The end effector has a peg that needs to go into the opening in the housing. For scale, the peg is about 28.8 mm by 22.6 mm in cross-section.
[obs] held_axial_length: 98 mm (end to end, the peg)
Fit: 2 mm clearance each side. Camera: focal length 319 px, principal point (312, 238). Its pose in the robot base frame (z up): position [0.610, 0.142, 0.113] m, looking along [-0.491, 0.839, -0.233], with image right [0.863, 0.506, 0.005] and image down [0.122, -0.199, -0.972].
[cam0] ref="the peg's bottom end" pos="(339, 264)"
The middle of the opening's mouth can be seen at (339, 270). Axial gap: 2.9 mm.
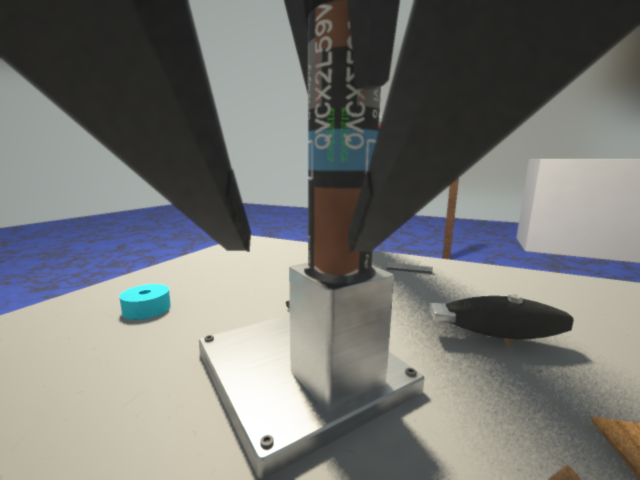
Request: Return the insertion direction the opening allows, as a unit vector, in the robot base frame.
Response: [0.00, 0.00, -1.00]

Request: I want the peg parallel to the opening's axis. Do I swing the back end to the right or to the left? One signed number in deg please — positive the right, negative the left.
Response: 0.1

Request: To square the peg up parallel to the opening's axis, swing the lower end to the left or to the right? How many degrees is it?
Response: Left, 0.1°

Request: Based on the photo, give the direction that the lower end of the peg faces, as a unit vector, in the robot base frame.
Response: [0.00, 0.00, -1.00]

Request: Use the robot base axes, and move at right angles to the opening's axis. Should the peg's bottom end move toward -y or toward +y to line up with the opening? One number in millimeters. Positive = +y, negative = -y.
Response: 0

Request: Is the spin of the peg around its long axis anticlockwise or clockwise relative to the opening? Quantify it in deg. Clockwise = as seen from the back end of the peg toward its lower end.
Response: 0.0°
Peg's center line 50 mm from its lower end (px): (342, 149)
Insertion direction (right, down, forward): [0.00, 0.97, 0.23]
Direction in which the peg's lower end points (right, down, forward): [0.00, 0.97, 0.23]
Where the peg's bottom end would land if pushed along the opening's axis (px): (339, 270)
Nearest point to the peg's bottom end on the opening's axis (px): (339, 264)
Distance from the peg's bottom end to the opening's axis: 0 mm
